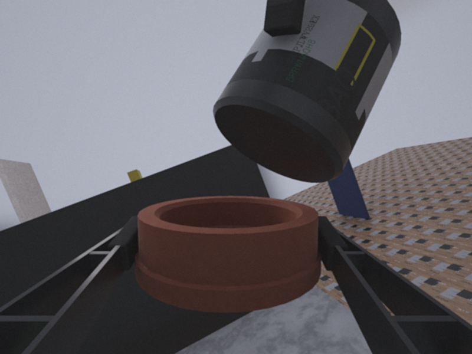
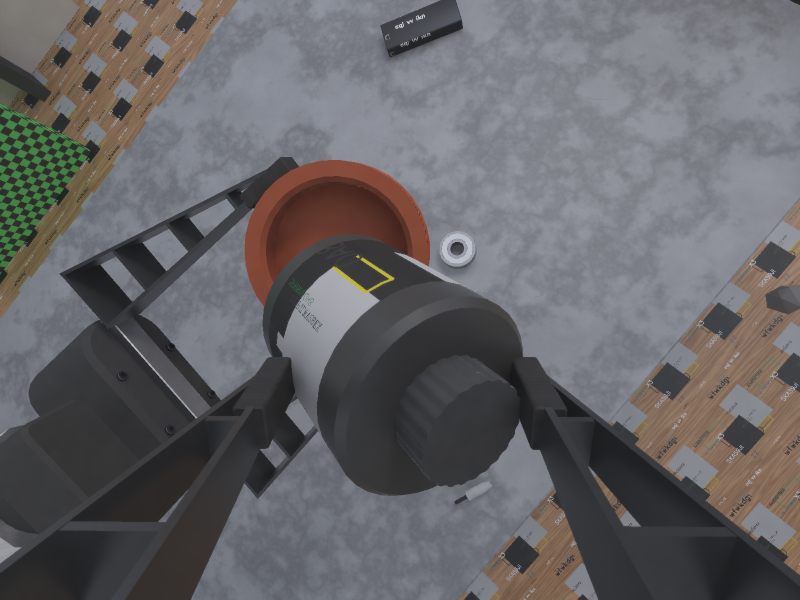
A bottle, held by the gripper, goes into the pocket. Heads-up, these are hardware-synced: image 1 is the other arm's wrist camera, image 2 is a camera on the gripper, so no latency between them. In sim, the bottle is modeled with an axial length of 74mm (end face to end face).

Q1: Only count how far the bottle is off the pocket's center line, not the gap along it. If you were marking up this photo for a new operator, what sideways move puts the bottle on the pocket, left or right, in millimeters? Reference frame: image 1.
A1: Left, 17.5 mm
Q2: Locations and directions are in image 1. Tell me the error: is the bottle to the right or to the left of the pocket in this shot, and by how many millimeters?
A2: To the right, 17.5 millimeters
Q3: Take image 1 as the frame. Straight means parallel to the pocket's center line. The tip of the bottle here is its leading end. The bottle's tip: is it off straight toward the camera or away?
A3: Toward, by 21°.
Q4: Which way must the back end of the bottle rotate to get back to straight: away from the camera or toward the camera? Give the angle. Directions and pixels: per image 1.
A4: Toward the camera, 21°
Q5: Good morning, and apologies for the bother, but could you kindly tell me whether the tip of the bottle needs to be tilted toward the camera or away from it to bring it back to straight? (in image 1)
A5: Away
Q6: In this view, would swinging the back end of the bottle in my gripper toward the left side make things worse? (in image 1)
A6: No
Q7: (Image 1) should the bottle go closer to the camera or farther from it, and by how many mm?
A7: farther from the camera, 4.9 mm
